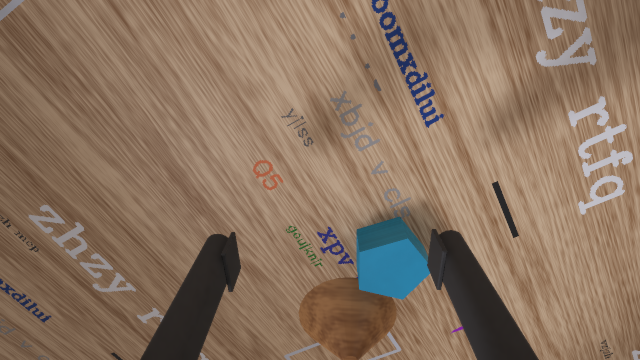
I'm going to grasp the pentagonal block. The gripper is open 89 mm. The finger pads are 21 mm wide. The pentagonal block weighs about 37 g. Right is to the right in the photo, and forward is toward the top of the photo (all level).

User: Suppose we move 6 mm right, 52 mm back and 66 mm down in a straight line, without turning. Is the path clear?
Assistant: No.
